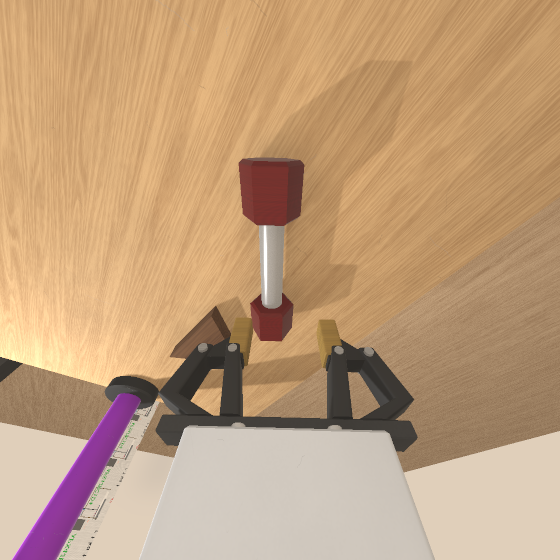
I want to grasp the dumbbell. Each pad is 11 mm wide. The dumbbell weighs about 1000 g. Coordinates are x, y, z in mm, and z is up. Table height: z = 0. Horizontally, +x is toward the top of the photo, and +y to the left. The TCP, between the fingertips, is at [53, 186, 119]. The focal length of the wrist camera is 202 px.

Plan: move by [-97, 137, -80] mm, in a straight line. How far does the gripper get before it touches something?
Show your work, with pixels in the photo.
Path of the gripper's tip: [284, 326] to [171, 330]
Height above the table: 119 mm to 39 mm
Nothing is in the way.
Answer: All the way

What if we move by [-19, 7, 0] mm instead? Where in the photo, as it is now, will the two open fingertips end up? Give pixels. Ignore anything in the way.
[244, 345] and [303, 346]

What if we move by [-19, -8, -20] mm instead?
[268, 323] and [321, 324]
